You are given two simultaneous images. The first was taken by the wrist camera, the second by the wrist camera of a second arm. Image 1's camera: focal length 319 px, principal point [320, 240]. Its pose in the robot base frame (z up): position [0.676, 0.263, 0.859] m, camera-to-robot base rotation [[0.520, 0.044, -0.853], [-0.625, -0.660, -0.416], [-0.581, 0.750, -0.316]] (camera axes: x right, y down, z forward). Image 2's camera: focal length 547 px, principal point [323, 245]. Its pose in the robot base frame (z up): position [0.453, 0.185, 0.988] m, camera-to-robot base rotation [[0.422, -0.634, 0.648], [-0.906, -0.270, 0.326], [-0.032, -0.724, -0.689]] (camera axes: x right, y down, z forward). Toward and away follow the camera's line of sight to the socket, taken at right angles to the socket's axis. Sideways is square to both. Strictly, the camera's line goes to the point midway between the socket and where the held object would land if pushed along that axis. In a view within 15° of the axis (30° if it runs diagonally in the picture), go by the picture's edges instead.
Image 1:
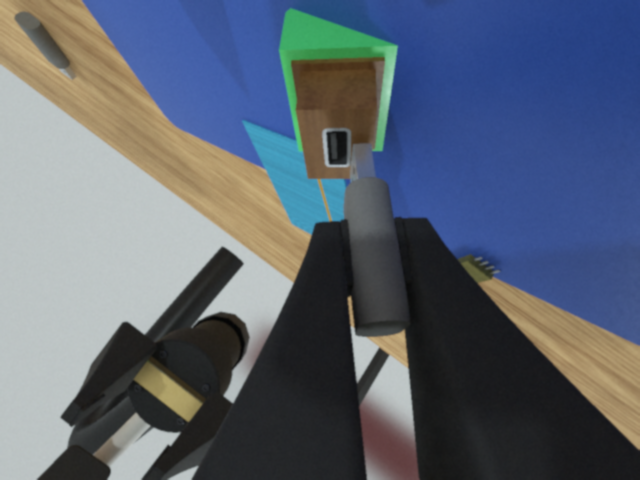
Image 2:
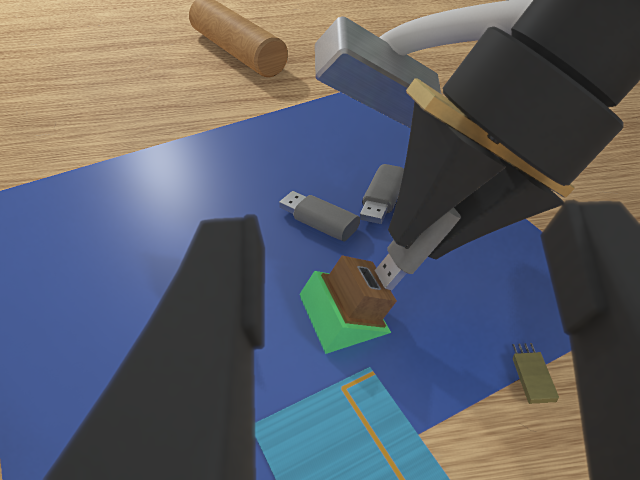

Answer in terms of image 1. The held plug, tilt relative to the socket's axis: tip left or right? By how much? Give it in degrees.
Left, 6 deg
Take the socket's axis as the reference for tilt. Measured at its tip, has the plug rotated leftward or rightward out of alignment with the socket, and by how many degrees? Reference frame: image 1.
Leftward, 6°
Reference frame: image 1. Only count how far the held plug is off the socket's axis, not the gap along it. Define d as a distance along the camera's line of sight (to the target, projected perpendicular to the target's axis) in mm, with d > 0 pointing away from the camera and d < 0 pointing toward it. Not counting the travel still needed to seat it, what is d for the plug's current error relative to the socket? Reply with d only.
2.2
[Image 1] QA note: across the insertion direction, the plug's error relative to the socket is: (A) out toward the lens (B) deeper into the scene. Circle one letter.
B
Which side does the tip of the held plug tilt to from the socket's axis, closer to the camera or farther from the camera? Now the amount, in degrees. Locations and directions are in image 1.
0 deg
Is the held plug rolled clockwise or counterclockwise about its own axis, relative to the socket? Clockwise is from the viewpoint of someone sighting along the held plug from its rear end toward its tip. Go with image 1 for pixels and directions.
Clockwise
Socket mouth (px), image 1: [337, 149]
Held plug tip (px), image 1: [359, 159]
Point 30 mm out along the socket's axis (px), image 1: [333, 255]
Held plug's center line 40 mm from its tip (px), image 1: [378, 310]
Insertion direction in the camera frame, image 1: [0.05, -0.90, 0.43]
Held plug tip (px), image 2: [382, 280]
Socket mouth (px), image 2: [368, 277]
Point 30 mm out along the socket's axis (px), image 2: [406, 225]
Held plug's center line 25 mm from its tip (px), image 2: [418, 238]
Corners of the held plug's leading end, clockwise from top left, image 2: [374, 270], [381, 272], [391, 291], [384, 288]
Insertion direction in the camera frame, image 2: [-0.48, 0.75, 0.46]
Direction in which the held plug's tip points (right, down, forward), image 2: [-0.55, 0.73, 0.40]
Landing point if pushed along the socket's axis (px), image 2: [381, 283]
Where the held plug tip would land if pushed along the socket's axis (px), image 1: [359, 154]
